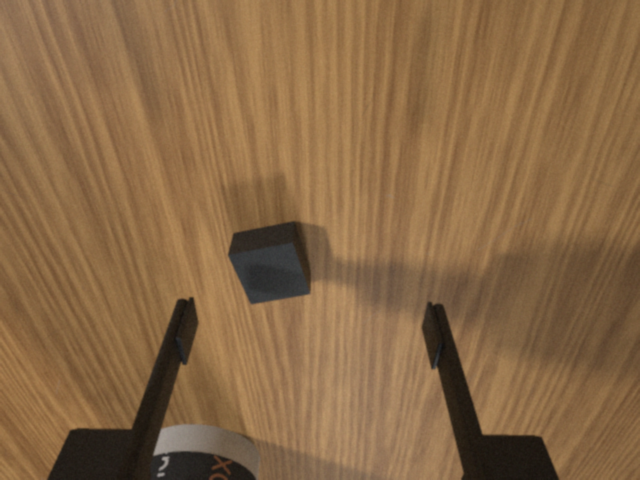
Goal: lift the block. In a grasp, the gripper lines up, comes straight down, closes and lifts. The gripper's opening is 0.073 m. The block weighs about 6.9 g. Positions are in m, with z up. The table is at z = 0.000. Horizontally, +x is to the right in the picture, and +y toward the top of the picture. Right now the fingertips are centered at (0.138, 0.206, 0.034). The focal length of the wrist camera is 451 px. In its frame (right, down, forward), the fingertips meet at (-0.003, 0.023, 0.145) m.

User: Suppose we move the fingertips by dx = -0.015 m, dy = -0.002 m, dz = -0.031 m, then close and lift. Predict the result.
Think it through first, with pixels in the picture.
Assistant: Open fingertips: (175, 255) and (368, 259)
Their height above the table: 0.003 m
Way in: clear.
The fingers overlap it by 0.010 m from their tips.
Width at the pads: 0.027 m
Once gripped, the pads press on it head-on.
Weight: about 6.9 g
Center of mass: (272, 263), 0.001 m horizontally from the middle of where it's gripped
The pads can hold that.
Answer: It's held firmly, and lifts cleanly.

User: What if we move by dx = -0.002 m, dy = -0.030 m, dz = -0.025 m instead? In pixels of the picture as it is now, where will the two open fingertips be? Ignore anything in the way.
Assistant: (216, 316) and (396, 320)

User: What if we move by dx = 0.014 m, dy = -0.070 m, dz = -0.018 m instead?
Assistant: (262, 392) and (426, 394)
